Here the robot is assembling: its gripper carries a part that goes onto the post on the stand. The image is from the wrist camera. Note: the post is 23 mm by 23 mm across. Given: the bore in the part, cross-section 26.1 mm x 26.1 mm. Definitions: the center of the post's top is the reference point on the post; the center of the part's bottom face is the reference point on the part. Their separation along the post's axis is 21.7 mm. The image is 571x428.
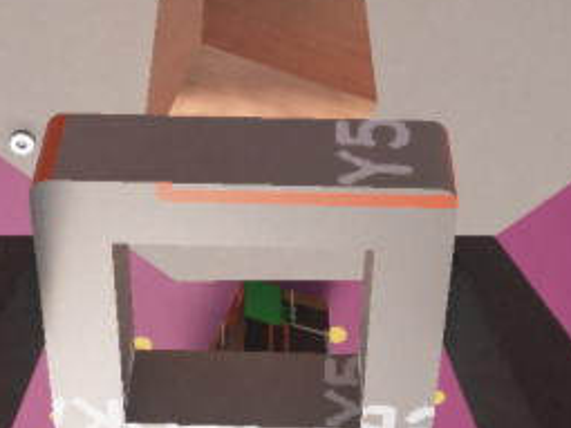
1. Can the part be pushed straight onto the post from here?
No. Roll the part 22 degrees clockwise, as seen from its back end. Then push it straight on.
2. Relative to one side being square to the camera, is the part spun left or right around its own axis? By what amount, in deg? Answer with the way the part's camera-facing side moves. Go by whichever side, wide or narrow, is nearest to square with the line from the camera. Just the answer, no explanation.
Left, 2 degrees
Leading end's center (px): [246, 267]
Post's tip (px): [254, 145]
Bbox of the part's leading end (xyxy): [45, 110, 449, 402]
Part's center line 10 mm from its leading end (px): [243, 330]
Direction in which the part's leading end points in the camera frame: [0.04, -0.58, 0.81]
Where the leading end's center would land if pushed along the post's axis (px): [247, 150]
